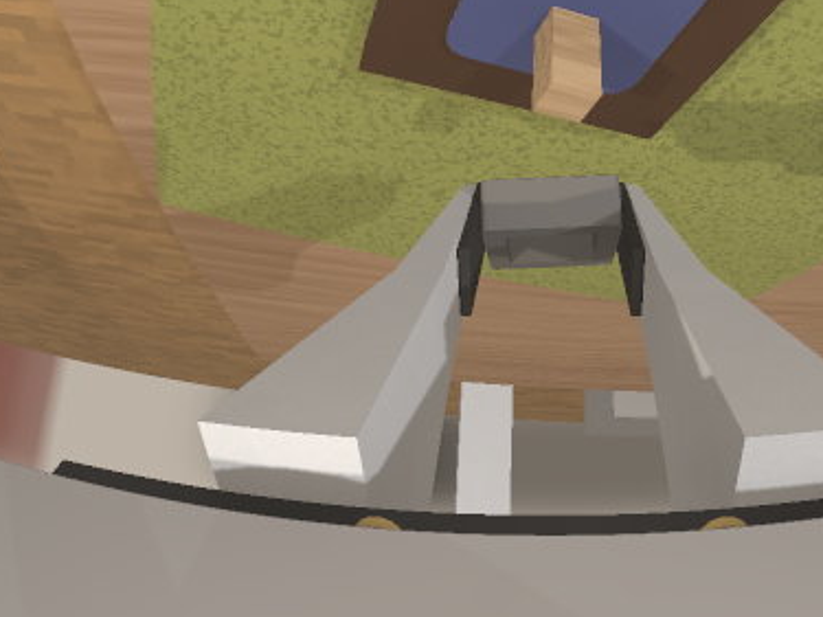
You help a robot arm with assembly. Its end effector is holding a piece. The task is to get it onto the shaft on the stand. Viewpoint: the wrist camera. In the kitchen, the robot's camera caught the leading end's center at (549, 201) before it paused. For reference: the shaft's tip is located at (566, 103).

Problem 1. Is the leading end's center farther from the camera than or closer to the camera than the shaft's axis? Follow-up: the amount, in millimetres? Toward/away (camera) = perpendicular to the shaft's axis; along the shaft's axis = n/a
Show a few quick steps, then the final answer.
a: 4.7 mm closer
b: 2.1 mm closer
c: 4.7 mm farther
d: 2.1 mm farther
Leading end at (549, 201), shaft at (566, 103)
Gap along the axis ≈ 34.6 mm
Pushed straight on, it lands at (551, 93)
Its miss has a component of 9.7 px closer to the camera
Scale that way ≈ 2.06 px/mm
Offset = 9.7 / 2.06 = 4.7 mm
Final answer: a
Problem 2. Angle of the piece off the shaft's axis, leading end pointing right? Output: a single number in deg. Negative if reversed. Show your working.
Leading end at (549, 201)
10 mm back along its center line: (551, 238)
If it were straight, that would be at (549, 237)
The difference has a component of 2.2 px right
At about 3.98 px/mm, that's 2.2 / 3.98 = 0.6 mm
Its tail end leans asin(0.6 / 10) = 3° that way, so its leading end points left
Final answer: -3
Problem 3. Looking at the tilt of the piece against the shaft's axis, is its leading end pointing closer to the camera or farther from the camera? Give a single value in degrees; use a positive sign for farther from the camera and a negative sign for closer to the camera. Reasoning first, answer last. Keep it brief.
If it were straight, the piece would be seen about 62° from end-on
It's seen about 69° from end-on
Its tail end leans 69 - 62 = 7° farther from the camera, so its leading end points closer to the camera
Final answer: -7
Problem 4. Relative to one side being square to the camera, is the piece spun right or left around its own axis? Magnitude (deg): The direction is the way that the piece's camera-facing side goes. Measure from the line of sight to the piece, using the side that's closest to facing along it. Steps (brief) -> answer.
Across its leading end, its midline runs from (485, 204) to (613, 199)
Square to the camera, that would run from (486, 204) to (613, 198)
So it's rolled about 1° right
Final answer: right, 1°
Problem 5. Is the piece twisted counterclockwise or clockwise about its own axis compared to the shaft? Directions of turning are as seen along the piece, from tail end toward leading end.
counterclockwise
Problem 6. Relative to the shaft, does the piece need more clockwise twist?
Yes.
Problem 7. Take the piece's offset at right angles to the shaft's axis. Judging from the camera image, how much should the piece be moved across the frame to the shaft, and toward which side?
4.4 mm toward the right
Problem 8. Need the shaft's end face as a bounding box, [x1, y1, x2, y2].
[532, 81, 602, 122]
